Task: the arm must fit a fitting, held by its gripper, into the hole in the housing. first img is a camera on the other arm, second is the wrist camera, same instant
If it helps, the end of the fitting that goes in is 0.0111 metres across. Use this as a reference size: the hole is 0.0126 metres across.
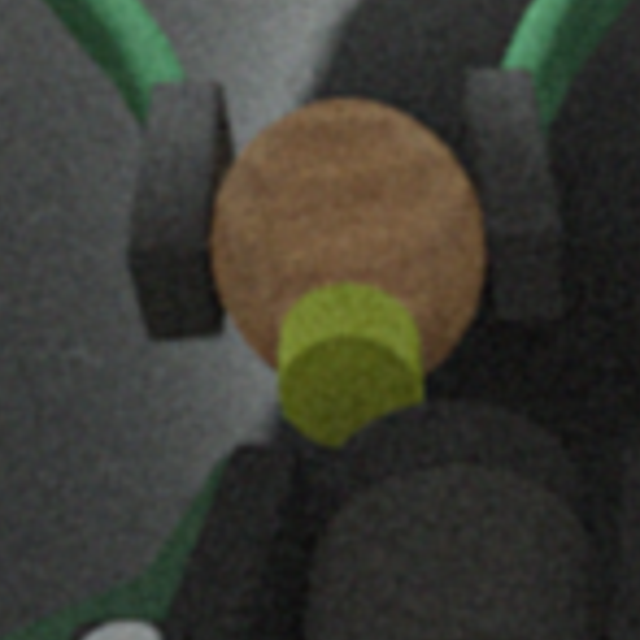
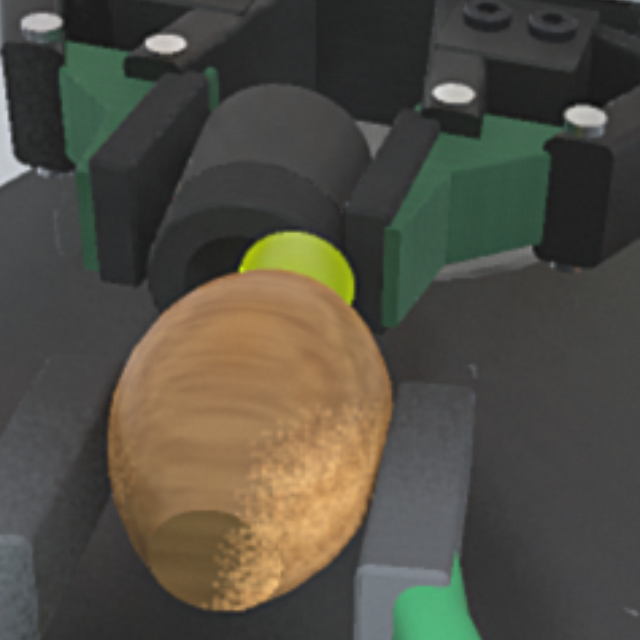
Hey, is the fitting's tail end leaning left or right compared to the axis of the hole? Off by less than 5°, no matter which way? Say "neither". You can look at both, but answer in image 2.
neither
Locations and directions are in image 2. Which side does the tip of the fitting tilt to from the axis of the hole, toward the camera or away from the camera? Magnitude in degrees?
Away, 1°
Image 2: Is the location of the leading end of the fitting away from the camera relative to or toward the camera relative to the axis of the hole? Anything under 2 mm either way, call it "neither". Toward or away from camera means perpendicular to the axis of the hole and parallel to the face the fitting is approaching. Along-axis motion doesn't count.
Toward
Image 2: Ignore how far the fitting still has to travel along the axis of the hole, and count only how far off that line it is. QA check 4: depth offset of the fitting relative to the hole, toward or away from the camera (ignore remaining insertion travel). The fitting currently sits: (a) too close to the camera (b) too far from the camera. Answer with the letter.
a
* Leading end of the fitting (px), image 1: (350, 394)
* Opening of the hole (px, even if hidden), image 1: (449, 508)
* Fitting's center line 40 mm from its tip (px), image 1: (351, 170)
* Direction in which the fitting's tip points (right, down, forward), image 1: [0.16, 0.62, -0.77]
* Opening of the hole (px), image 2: (244, 288)
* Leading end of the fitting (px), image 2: (297, 279)
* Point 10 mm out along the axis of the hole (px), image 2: (225, 344)
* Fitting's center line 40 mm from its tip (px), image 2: (218, 548)
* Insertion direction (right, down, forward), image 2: [0.06, -0.62, 0.78]
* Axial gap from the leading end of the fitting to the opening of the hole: 7.2 mm
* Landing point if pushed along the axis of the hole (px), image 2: (309, 240)
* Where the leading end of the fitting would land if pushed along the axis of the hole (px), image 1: (349, 445)
